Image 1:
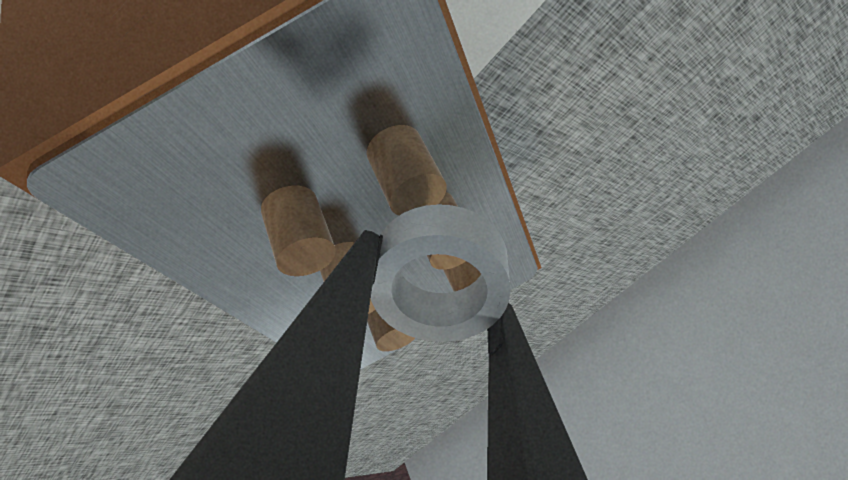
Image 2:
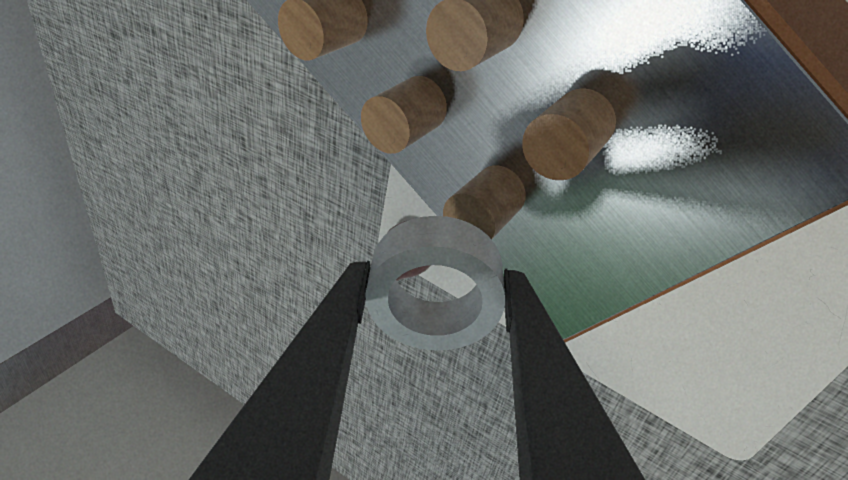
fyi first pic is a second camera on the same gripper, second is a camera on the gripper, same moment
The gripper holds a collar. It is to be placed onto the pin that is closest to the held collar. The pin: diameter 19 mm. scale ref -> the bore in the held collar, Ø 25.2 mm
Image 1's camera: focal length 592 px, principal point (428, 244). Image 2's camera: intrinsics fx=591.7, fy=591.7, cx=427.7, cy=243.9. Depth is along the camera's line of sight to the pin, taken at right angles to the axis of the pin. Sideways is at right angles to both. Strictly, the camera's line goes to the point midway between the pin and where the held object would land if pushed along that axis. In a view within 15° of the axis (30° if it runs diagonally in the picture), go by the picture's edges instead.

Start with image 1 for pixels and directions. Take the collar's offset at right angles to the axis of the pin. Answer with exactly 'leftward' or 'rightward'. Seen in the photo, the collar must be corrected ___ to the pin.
rightward
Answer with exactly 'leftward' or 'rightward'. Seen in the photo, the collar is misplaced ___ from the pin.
leftward
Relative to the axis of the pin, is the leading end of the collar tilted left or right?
Right
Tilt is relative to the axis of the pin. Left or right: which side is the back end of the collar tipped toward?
Left
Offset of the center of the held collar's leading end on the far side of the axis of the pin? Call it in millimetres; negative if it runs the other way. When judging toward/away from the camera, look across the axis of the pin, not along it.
-4
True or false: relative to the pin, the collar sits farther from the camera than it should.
False
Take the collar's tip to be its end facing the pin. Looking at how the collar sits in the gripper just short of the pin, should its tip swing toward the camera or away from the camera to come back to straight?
Its tip should swing 24° toward the camera.
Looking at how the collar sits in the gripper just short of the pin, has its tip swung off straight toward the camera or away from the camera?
Its tip has swung 24° away from the camera.
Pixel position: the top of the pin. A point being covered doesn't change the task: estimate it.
(418, 196)
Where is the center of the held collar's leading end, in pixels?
(440, 259)
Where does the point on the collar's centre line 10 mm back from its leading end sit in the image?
(439, 282)
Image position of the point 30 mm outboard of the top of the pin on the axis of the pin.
(456, 271)
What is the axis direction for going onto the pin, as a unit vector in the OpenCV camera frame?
[-0.37, -0.75, 0.55]
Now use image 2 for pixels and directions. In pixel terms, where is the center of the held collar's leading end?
(436, 269)
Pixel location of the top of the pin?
(468, 220)
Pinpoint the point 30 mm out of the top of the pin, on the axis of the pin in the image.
(417, 268)
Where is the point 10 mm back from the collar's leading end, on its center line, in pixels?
(435, 292)
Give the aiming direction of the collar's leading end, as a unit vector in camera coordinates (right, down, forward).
[0.05, -0.60, 0.80]
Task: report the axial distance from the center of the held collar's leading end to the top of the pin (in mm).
26
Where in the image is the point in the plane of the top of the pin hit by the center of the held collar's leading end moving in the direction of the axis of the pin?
(480, 226)
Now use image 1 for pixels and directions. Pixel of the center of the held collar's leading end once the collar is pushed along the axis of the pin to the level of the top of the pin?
(408, 192)
